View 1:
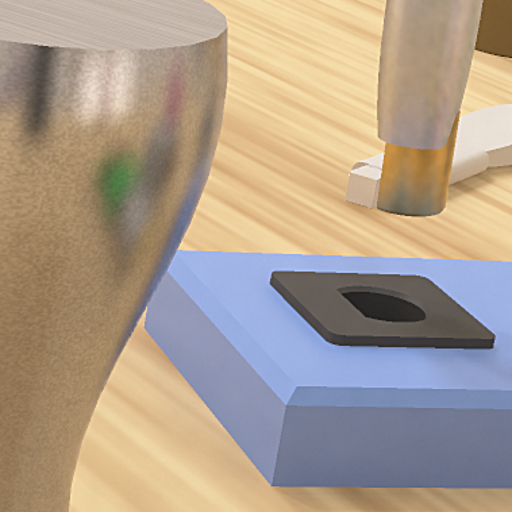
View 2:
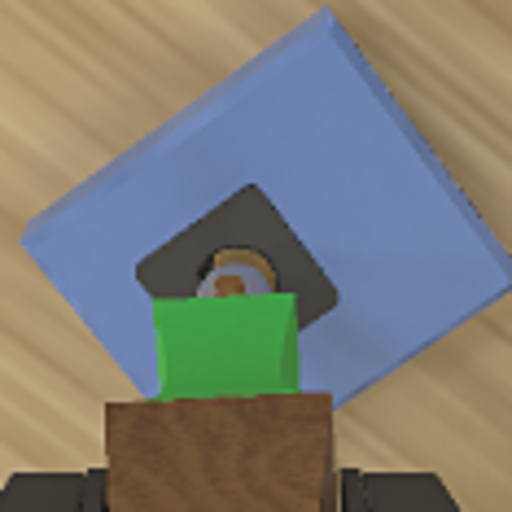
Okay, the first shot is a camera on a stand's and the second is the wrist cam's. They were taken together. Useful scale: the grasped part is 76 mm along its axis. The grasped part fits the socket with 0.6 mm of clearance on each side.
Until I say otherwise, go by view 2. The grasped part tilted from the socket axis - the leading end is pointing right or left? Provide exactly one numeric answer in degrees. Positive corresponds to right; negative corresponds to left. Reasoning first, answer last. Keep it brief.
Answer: Leading end at (237, 282)
50 mm back along its center line: (229, 493)
If it were straight, that would be at (249, 478)
The difference has a component of 21.0 px left
At about 11.99 px/mm, that's 21.0 / 11.99 = 1.8 mm
Its back end leans asin(1.8 / 50) = 2° that way, so its leading end points right
=> 2
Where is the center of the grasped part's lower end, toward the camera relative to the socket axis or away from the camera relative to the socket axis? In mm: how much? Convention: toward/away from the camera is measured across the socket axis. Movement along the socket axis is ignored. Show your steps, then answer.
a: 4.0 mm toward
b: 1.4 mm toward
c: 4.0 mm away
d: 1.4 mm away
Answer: View 2: leading end at (237, 282), socket at (237, 286)
View 1: leading end at (404, 204), socket at (380, 303)
Let g be the gap along the axis, d the offset away from view 2's camera, and s the offset to the right in view 2
s ≈ 0.0 mm
In view 2 it looks -0.5 mm out along the axis: 0.33 g + 0.94 d = -0.5
In view 1 it looks 10.7 mm out along the axis: 0.95 g - 0.32 d - 0.03 s = 10.7
Solving: g = 9.9 mm, d = -4.0 mm
=> a
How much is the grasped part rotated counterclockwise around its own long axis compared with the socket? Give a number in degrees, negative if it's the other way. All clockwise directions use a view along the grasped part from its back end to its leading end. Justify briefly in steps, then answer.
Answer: Across its leading end, its midline runs from (209, 283) to (265, 280)
Matched to the socket, that would run from (215, 297) to (259, 266)
So it's rolled about 32° clockwise
=> -32
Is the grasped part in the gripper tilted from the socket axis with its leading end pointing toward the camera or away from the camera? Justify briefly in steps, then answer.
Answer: If it were straight, the grasped part would be seen about 19° from end-on
It's seen about 21° from end-on
Its back end leans 21 - 19 = 2° away from the camera, so its leading end points toward the camera
=> Toward
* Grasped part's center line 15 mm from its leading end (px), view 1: (425, 65)
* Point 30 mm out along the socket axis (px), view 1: (434, 24)
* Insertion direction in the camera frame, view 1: [-0.11, 0.94, 0.33]
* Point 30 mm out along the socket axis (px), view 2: (243, 383)
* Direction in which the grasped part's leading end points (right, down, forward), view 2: [0.03, -0.28, 0.96]
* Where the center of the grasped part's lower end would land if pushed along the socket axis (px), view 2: (235, 254)
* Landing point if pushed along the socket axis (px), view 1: (387, 293)
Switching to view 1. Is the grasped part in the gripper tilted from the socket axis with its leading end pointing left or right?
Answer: Right
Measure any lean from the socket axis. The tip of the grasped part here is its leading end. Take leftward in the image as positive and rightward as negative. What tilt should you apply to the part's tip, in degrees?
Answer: 2°
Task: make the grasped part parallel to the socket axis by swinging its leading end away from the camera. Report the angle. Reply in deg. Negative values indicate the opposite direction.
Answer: -1
